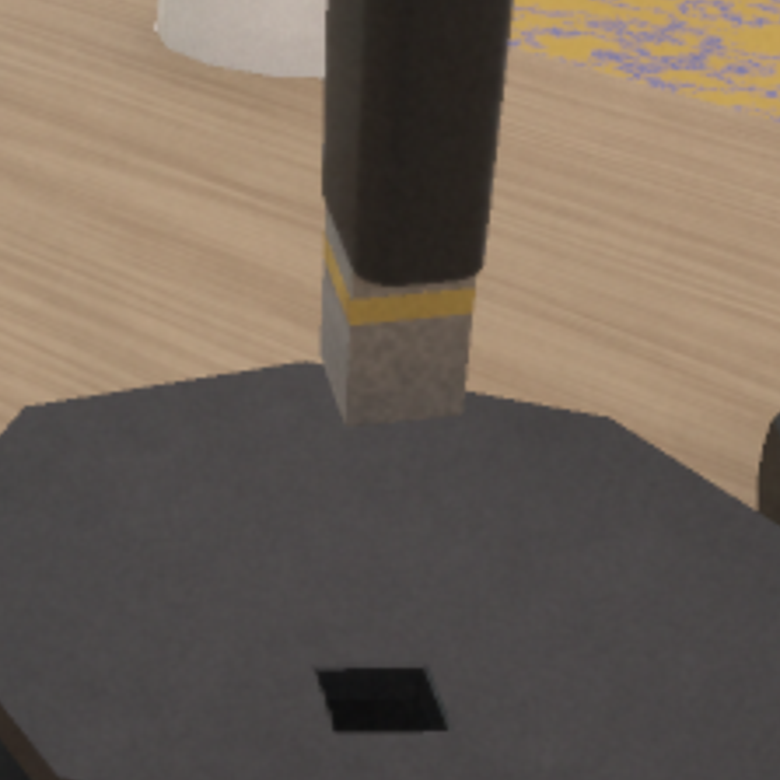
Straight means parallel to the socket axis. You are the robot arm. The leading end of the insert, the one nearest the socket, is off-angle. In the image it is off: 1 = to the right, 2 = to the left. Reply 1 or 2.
1
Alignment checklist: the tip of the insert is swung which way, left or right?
right
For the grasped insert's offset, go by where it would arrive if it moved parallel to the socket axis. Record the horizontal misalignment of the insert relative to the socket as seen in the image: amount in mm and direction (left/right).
3.1 mm left
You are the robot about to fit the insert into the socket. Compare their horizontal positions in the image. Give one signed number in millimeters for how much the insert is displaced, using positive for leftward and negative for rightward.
+3.1 mm
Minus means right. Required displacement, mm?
-3.1 mm
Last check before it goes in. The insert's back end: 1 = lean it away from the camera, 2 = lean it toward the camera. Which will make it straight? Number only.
1
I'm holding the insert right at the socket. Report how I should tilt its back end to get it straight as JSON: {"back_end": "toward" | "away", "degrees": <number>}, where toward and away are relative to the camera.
{"back_end": "away", "degrees": 13}
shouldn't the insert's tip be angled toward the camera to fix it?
yes
